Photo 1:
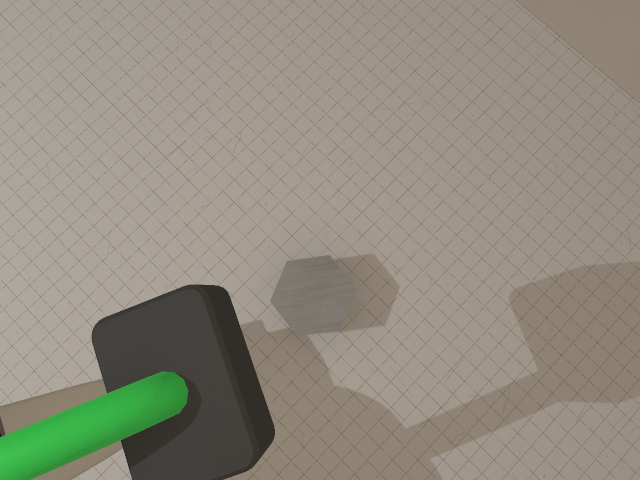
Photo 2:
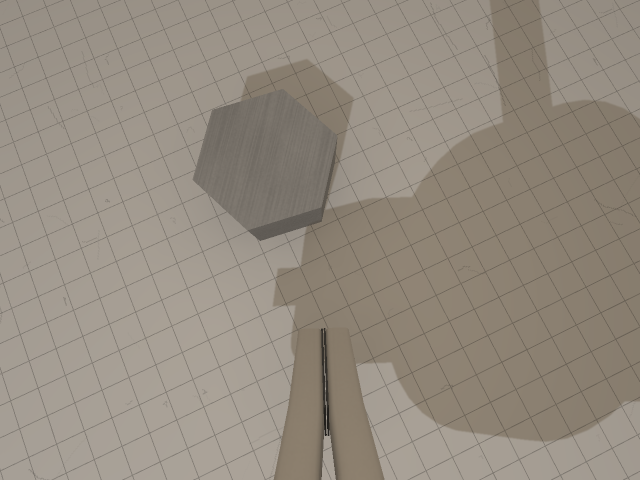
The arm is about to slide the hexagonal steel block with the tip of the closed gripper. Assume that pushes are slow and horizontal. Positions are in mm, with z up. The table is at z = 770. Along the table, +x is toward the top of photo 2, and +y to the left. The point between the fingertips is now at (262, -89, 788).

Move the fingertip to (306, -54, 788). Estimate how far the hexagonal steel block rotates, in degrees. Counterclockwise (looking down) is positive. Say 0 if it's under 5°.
-20
